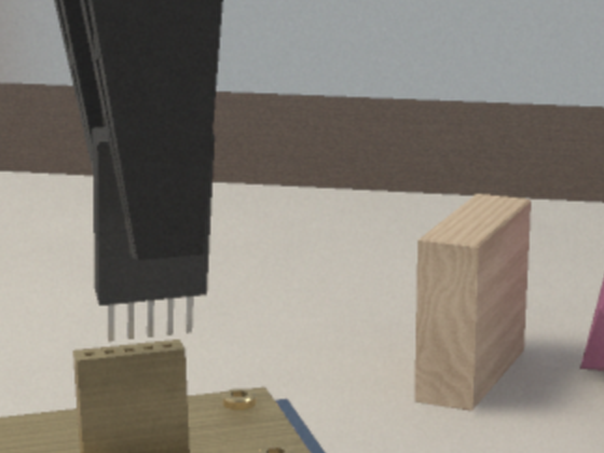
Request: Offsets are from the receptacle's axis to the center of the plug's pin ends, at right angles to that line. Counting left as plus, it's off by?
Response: -2.8 mm

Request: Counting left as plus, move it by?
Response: 2.8 mm

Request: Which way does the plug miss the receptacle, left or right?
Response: right

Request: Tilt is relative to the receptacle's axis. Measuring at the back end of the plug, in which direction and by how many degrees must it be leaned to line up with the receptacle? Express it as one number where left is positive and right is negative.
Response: +3°

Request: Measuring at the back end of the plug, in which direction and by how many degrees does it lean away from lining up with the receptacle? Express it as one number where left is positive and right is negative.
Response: -3°

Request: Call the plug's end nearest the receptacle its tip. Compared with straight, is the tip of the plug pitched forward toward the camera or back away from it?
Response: The tip is pitched back away from the camera.
